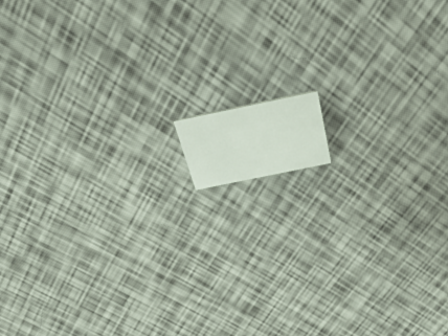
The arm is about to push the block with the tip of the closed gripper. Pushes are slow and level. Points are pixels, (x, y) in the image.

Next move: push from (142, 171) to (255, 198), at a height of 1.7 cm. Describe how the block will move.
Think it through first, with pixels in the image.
In the image, it goes mostly right.
The center of mass is at (257, 139).
The push's line passes below the center of mass.
Pushing right, below the center of mass, turns it counterclockwise.
Answer: It slides, and turns counterclockwise by about 40° (seen from above).
